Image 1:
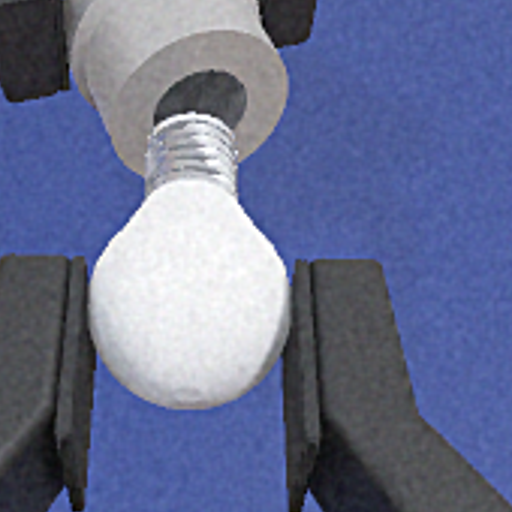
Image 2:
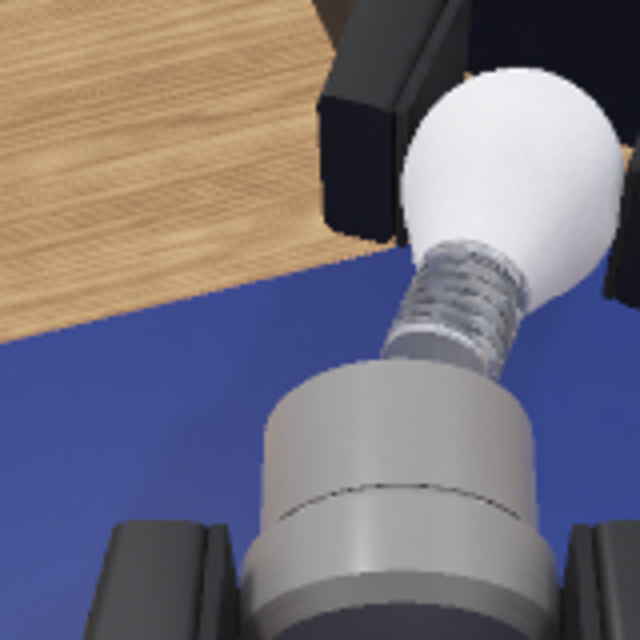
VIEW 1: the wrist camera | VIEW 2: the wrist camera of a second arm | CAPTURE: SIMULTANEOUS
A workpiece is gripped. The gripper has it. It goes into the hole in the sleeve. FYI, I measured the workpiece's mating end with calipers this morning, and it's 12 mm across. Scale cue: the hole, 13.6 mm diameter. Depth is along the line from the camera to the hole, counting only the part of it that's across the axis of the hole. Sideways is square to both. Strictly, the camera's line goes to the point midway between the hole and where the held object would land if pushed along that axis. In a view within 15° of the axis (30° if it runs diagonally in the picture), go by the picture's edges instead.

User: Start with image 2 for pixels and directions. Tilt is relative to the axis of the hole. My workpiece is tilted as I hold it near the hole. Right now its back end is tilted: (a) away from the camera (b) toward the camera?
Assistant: a

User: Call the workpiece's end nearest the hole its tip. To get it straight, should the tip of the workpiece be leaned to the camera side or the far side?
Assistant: Lean it 3° to the far side.

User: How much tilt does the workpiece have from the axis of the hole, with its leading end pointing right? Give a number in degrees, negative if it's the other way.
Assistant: -19

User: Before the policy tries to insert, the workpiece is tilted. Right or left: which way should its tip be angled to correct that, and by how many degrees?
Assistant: Right, 19 degrees

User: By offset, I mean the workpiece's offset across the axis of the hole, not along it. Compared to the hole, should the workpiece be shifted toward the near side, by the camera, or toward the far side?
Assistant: Toward the far side, 1.5 mm.

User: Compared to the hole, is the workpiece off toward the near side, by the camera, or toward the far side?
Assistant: Toward the near side, 1.5 mm.
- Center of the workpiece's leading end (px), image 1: (192, 145)
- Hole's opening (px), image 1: (200, 111)
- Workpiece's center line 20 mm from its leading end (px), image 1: (190, 265)
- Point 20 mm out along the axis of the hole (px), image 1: (251, 213)
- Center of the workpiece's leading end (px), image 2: (436, 372)
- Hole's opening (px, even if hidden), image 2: (398, 446)
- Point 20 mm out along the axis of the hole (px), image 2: (397, 285)
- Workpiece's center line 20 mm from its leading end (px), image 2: (495, 231)
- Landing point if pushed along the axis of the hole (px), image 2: (438, 436)
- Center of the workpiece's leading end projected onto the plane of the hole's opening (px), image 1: (174, 108)
